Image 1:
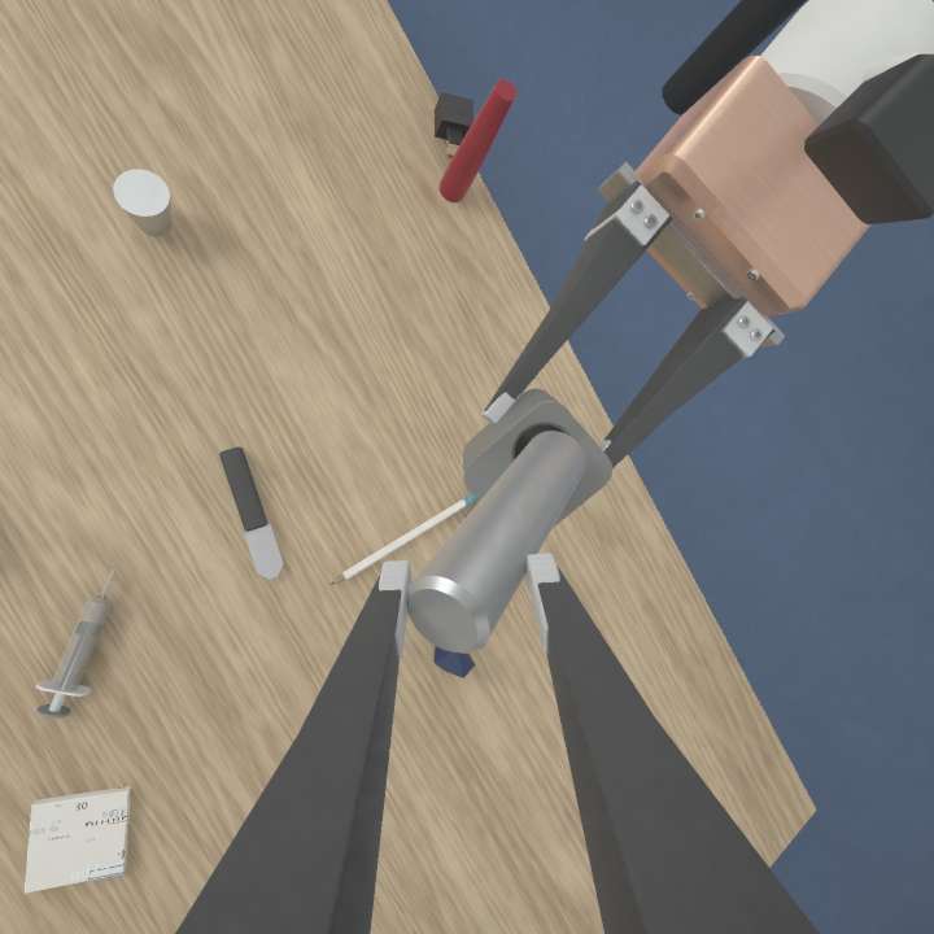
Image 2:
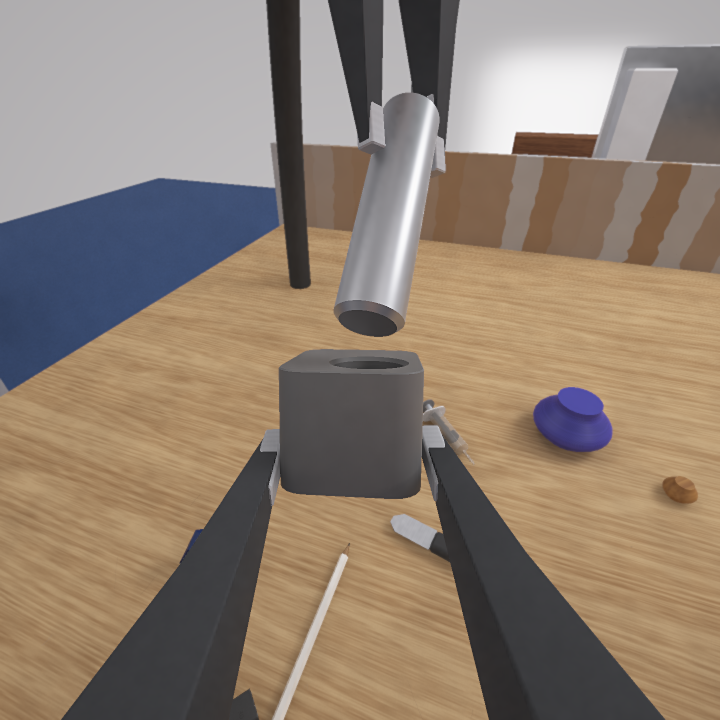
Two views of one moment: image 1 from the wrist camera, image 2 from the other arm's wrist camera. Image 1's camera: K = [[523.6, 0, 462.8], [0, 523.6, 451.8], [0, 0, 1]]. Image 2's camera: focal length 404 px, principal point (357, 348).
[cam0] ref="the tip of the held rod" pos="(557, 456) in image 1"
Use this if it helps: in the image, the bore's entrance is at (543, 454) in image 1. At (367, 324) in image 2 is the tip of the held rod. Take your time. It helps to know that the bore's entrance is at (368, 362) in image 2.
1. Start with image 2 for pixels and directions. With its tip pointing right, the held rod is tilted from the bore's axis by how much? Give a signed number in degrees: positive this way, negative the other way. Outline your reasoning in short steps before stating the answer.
Tip at (367, 324)
50 mm back along its center line: (394, 193)
If it were straight, that would be at (369, 147)
The difference has a component of 28.1 px right
At about 3.22 px/mm, that's 28.1 / 3.22 = 8.7 mm
Its back end leans asin(8.7 / 50) = 10° that way, so its tip points left
Answer: -10

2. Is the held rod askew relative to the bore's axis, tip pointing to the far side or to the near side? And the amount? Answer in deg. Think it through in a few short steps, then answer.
If it were straight, the held rod would be seen about 86° from end-on
It's seen about 114° from end-on
Its back end leans 114 - 86 = 28° to the far side, so its tip points to the near side
Answer: Near side, 28°

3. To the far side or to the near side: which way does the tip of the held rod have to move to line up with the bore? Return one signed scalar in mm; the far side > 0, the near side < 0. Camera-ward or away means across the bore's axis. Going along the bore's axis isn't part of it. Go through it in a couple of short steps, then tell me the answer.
Image 2: tip at (367, 324), bore at (368, 362)
Image 1: tip at (557, 456), bore at (543, 454)
Let g be the gap along the axis, d the offset away from image 2's camera, and s the offset to the right in image 2
s ≈ -0.5 mm
In image 2 it looks 11.3 mm out along the axis: 0.99 g + 0.16 d = 11.3
In image 1 it looks 3.5 mm across the axis (right is positive): -0.98 d - 0.2 s = 3.5
Solving: g = 12.0 mm, d = -3.5 mm
Answer: +3.5
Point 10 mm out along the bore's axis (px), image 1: (548, 461)
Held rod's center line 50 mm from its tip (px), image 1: (503, 532)
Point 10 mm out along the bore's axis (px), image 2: (369, 329)
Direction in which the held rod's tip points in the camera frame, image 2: [-0.20, 0.92, -0.35]
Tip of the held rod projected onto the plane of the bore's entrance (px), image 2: (367, 364)
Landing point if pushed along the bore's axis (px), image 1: (551, 448)

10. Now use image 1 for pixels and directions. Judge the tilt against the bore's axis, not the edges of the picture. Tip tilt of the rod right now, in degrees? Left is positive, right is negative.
-27°

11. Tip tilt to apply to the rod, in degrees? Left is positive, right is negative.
+27°

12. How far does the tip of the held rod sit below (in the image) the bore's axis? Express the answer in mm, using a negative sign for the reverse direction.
-2.1

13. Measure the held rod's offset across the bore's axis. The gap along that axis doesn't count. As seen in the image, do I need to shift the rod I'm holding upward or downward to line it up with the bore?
downward

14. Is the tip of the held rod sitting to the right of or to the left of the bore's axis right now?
Right
